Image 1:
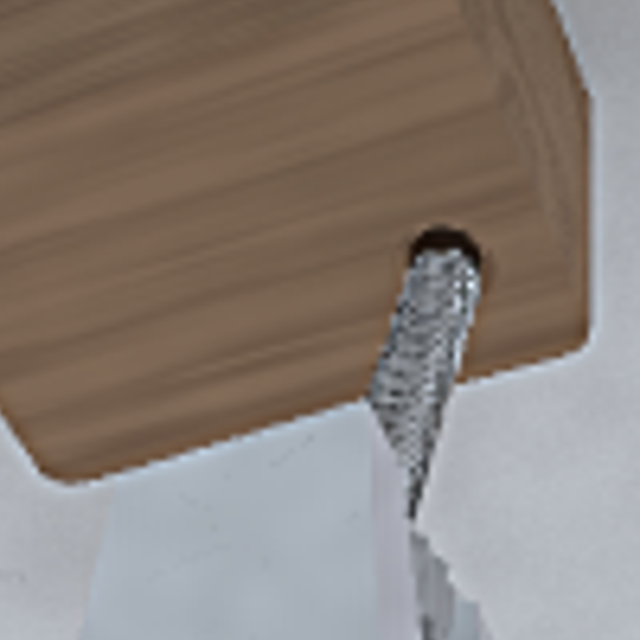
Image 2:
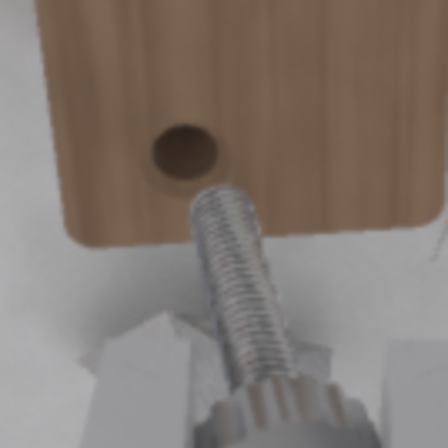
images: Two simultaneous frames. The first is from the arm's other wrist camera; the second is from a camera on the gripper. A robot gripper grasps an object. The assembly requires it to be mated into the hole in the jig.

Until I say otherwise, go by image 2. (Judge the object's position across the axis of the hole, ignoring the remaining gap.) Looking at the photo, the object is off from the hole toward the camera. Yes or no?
No

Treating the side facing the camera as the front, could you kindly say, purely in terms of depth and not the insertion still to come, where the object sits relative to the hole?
Behind it

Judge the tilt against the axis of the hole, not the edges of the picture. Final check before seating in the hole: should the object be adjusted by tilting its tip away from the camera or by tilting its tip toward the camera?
It should be adjusted by tilting its tip 5° toward the camera.

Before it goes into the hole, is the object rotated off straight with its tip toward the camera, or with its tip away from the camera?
It's rotated with its tip away from the camera.

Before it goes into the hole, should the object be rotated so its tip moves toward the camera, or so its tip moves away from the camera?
It should be rotated so its tip moves toward the camera.

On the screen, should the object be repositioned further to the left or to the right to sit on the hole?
It should be repositioned further to the left.

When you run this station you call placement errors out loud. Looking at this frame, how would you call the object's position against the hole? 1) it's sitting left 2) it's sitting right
2

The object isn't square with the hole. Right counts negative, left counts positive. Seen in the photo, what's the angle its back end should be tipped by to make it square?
5°

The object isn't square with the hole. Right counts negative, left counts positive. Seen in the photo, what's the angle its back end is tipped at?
-5°
